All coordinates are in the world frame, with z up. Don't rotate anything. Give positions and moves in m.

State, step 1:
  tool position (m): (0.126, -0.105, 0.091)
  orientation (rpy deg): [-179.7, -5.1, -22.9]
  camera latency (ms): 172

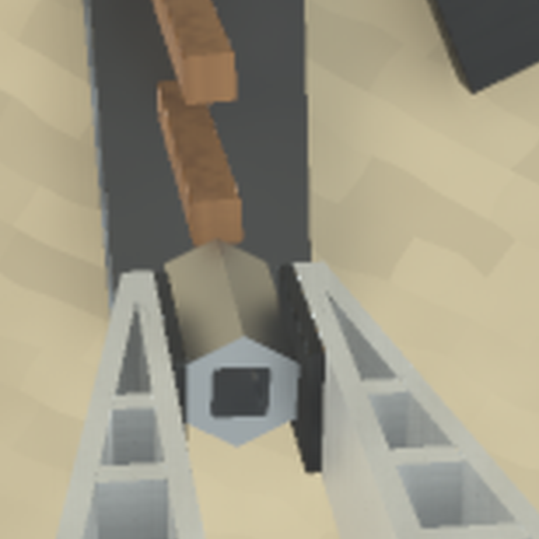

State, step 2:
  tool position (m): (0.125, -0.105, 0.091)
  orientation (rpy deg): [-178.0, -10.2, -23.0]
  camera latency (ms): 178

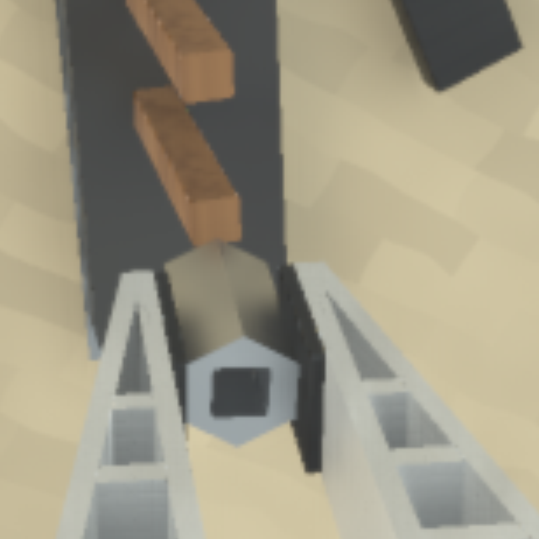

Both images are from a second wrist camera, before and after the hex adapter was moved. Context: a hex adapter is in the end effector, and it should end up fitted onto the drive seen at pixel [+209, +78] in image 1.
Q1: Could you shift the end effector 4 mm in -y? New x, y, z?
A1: (0.125, -0.109, 0.091)

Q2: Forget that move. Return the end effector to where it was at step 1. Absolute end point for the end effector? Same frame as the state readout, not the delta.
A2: (0.126, -0.105, 0.091)
